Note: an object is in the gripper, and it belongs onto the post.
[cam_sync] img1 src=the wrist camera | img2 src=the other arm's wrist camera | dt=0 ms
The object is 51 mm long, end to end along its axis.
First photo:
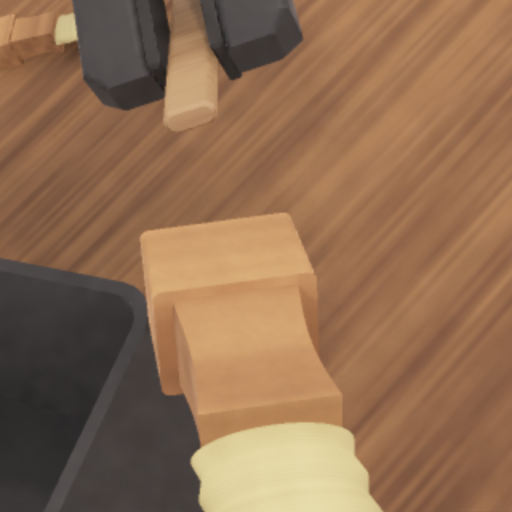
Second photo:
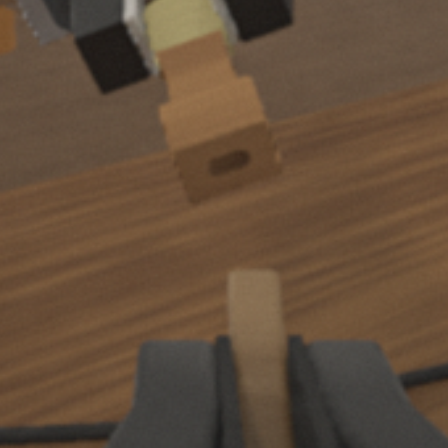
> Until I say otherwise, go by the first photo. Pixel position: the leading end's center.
(218,269)

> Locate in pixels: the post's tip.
(190,119)

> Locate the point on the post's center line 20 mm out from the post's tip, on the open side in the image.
(186,232)

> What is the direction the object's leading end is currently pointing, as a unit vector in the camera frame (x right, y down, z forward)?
[-0.10, -0.42, 0.90]

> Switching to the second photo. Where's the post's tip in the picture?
(253,276)

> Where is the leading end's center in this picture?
(228,163)

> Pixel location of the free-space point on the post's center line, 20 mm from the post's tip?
(245,159)

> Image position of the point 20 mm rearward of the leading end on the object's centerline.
(199,74)

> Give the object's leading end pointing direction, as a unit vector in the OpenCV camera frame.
[0.17, 0.60, -0.78]

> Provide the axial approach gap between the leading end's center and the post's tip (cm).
2.27

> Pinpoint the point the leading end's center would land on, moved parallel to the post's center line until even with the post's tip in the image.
(234,294)

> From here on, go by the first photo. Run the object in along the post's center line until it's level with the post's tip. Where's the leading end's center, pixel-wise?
(218,135)

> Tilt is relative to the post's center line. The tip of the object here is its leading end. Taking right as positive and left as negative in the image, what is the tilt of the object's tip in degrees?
-9°

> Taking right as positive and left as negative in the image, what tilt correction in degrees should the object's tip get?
9°

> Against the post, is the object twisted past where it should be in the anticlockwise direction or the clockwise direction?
clockwise

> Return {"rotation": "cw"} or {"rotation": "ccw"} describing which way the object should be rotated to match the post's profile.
{"rotation": "ccw"}

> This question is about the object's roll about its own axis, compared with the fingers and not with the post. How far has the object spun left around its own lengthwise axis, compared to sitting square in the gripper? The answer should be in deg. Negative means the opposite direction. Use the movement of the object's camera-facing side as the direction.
5

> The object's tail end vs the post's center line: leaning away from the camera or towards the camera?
towards

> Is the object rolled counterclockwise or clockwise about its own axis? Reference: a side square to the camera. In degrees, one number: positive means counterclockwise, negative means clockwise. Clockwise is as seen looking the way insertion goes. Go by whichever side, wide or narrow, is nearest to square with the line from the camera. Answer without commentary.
-10

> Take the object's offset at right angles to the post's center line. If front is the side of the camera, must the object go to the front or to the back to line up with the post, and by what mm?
To the front, 1.9 mm.

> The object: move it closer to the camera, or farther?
Closer
